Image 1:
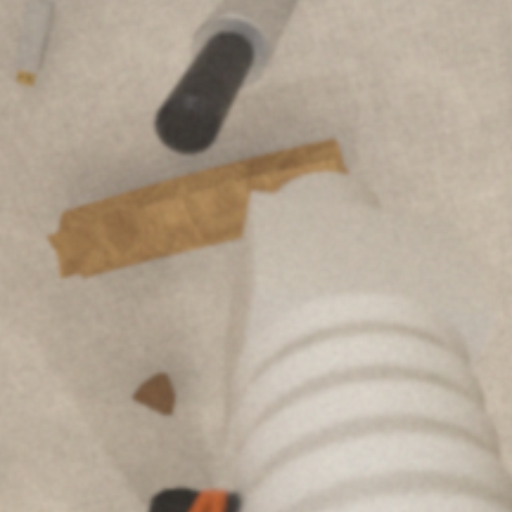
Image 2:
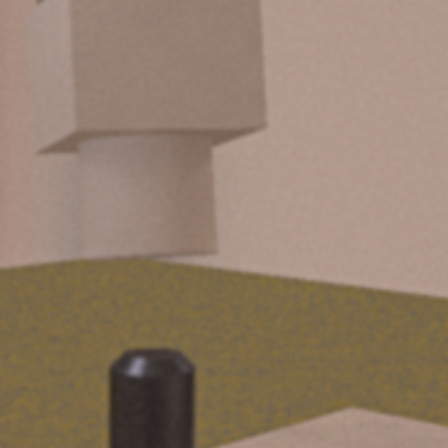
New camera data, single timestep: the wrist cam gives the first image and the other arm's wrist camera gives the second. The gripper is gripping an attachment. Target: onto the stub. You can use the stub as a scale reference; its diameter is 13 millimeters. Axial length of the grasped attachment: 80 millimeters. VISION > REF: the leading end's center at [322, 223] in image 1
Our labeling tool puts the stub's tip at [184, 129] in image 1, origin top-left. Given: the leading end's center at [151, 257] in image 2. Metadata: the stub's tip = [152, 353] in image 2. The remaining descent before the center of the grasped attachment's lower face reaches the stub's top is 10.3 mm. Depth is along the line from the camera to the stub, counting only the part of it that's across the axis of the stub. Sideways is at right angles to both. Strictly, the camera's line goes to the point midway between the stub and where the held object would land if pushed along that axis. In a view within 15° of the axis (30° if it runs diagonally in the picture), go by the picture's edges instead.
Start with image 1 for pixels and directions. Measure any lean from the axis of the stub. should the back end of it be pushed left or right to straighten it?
left
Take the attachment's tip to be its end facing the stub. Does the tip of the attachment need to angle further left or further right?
Further right
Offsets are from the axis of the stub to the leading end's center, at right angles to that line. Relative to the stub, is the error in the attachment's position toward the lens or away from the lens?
Away from the lens
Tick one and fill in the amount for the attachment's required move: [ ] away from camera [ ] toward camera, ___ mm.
Toward camera, 5.3 mm
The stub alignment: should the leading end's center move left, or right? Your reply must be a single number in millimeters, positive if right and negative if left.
-30.8
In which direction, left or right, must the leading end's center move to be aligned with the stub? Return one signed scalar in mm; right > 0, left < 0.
-30.8
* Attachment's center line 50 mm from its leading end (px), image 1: [358, 419]
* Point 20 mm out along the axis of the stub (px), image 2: [153, 218]
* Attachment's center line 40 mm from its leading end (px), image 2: [138, 23]
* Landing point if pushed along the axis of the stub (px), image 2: [150, 317]
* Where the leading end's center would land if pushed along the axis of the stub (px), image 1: [326, 197]
